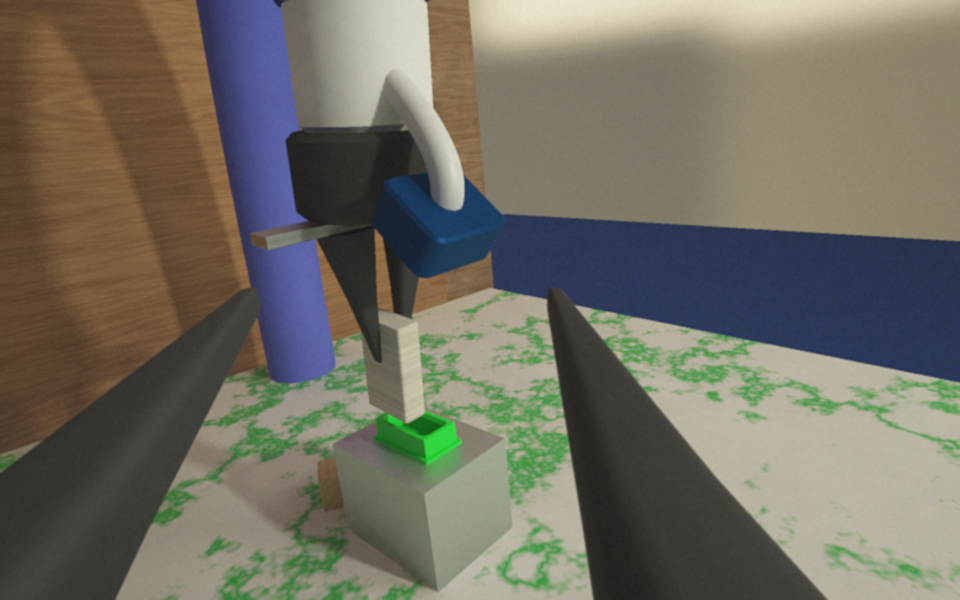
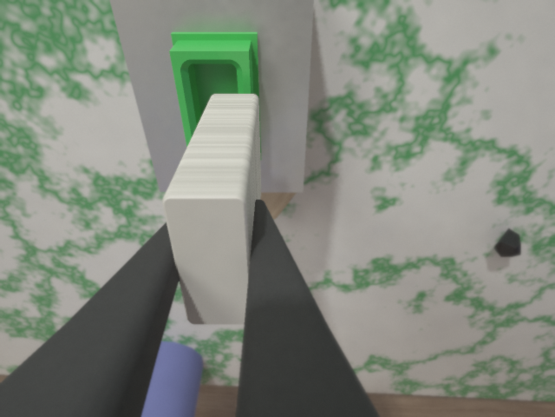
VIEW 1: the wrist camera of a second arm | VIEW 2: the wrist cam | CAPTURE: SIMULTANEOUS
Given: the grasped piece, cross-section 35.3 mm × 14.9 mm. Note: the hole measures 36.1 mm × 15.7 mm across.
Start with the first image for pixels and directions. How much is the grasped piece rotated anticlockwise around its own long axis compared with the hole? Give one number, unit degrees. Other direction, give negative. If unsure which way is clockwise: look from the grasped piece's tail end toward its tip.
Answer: 0

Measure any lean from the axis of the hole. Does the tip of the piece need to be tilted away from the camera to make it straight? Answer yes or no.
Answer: no

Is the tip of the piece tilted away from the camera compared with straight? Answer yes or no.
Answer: yes

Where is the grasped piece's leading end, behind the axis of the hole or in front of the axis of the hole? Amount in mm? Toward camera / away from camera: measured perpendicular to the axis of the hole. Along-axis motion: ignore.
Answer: in front, 0.7 mm
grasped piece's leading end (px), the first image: [396, 408]
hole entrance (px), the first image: [414, 420]
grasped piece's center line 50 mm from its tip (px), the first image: [388, 331]
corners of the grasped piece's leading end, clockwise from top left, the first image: [369, 403], [387, 394], [424, 413], [406, 423]
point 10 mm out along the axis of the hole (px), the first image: [412, 405]
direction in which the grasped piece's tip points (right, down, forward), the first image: [0.03, 0.94, 0.35]
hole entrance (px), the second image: [216, 118]
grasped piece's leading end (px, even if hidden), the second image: [237, 146]
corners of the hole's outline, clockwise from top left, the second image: [185, 65], [235, 65], [242, 163], [201, 163]
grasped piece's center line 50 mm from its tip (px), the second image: [218, 244]
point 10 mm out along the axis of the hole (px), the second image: [212, 132]
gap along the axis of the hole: 10.1 mm
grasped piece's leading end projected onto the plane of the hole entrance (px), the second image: [240, 131]
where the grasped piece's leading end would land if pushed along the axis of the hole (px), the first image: [398, 423]
